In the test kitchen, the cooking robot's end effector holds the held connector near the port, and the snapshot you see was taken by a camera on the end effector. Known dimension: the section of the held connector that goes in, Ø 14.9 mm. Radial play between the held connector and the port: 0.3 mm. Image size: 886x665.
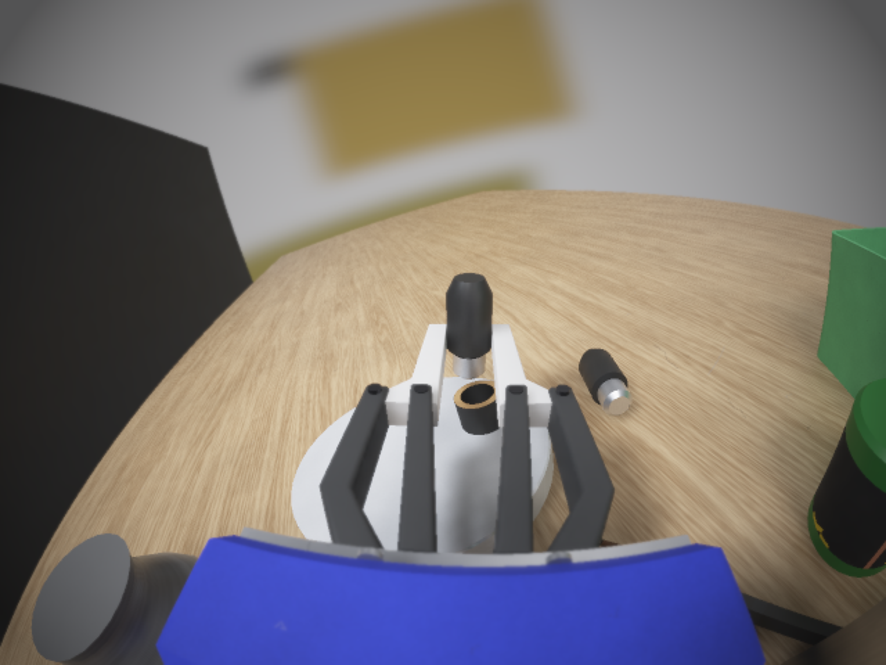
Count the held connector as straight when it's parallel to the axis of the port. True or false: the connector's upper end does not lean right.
false
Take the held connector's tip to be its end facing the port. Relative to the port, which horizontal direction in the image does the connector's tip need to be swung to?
Right
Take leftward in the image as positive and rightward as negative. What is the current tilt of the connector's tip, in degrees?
13°
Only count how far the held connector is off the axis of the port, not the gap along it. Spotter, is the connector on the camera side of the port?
No
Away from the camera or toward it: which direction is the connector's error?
Away from the camera.
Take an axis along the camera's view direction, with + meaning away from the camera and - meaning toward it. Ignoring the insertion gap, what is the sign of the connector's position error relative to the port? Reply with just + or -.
+
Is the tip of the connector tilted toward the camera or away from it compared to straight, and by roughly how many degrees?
Away from the camera, 3°
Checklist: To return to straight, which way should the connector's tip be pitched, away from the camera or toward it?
The tip should be pitched 3° toward the camera.
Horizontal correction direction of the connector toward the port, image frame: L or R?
R
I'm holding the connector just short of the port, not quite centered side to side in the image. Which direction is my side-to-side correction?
Rightward.
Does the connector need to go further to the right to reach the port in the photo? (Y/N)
Y
